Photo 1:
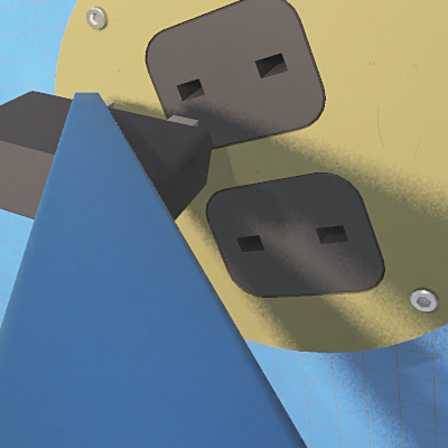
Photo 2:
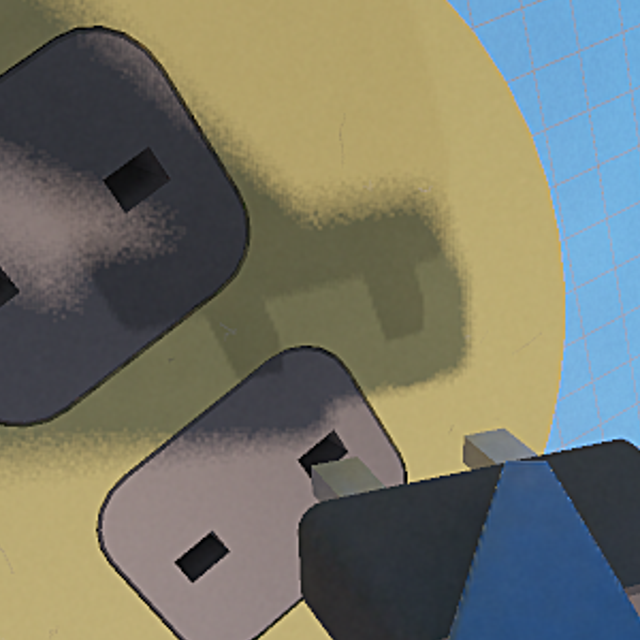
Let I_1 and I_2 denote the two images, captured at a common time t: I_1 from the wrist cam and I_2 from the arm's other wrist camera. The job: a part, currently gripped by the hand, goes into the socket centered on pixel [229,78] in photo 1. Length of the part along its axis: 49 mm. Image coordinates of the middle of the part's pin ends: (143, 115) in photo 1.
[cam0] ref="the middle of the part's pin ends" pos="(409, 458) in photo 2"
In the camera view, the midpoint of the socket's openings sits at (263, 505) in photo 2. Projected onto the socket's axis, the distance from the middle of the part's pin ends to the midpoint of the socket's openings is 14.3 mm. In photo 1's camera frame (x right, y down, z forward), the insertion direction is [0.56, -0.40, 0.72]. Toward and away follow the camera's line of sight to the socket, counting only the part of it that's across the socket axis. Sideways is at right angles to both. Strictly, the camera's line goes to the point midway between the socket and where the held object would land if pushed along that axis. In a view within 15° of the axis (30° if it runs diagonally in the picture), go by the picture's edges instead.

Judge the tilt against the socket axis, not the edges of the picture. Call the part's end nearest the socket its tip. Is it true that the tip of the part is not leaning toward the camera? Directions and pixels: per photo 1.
Yes
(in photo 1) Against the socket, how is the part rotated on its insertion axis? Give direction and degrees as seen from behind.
Clockwise 28°
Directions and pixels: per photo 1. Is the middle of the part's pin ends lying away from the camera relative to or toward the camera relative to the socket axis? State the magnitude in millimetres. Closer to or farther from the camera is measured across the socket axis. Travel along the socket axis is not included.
16.8 mm away
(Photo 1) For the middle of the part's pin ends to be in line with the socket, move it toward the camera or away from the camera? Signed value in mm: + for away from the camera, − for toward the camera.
-16.8
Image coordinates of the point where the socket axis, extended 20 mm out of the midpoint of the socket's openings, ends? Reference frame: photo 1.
(194, 105)
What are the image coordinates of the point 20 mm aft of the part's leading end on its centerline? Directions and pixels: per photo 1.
(107, 140)
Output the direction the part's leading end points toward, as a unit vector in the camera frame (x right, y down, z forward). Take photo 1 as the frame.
[0.48, -0.34, 0.80]
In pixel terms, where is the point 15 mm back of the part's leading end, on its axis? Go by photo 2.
(462, 507)
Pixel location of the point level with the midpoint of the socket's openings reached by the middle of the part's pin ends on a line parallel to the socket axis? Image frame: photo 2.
(358, 426)
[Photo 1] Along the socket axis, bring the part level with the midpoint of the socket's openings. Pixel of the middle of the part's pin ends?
(169, 96)
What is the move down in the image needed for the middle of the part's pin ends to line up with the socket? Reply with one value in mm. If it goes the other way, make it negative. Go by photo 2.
+16.8
